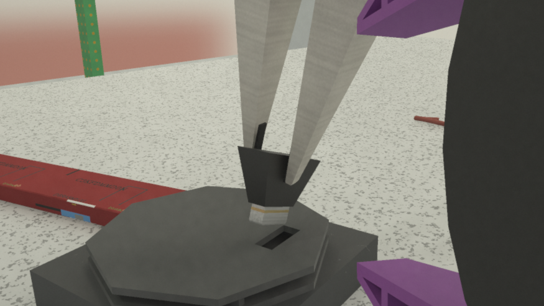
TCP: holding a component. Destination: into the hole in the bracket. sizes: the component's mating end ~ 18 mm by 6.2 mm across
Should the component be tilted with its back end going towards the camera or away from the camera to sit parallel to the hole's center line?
Towards

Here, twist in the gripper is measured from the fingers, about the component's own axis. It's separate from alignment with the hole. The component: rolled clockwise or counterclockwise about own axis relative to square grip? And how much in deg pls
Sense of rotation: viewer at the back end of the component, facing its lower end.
5° clockwise

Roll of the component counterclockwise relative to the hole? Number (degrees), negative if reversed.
2

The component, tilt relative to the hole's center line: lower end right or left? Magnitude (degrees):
13° left

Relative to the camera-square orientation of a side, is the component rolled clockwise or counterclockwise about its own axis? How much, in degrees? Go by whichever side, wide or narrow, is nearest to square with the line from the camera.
32° clockwise

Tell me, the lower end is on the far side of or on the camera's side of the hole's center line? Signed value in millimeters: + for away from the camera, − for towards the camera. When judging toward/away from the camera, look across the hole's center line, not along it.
-7

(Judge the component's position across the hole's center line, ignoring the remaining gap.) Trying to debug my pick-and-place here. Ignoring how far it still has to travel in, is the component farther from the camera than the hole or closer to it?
Closer
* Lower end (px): (267, 222)
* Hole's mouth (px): (278, 236)
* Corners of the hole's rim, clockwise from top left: (254, 244), (283, 225), (300, 230), (271, 249)
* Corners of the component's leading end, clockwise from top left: (249, 221), (273, 220), (285, 223), (261, 225)
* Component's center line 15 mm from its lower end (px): (275, 185)
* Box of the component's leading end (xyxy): [249, 220, 285, 225]
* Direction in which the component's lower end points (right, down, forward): [-0.20, 0.98, 0.02]
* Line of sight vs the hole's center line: 62°
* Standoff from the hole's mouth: 10 mm
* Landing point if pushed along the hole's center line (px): (268, 244)
